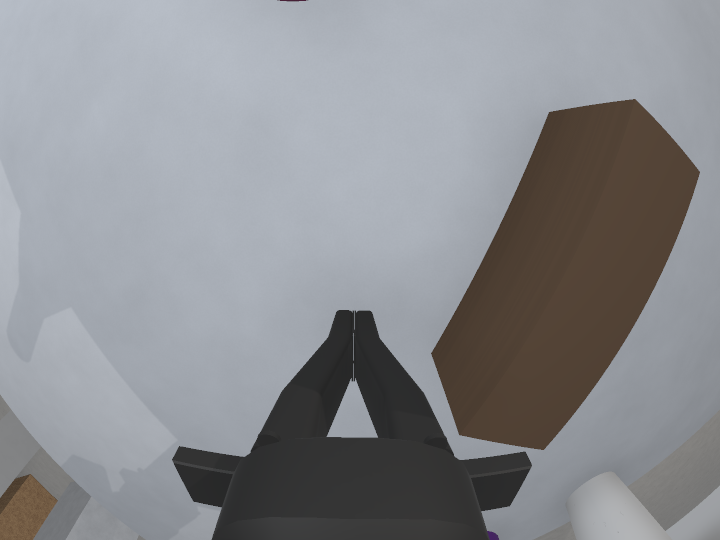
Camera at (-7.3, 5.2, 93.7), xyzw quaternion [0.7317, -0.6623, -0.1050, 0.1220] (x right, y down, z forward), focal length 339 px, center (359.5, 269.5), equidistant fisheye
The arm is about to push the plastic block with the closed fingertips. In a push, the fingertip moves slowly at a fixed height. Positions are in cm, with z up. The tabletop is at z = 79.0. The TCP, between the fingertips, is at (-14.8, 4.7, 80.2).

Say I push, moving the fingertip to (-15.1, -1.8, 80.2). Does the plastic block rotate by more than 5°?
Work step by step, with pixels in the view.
The push goes from (353, 332) to (486, 344).
In the view, it goes mostly right.
The center of mass is at (562, 275). Projected to the push's height, it's at (542, 263).
The push's line passes below the center of mass.
Pushing right, below the center of mass, turns it counterclockwise.
Answer: Yes
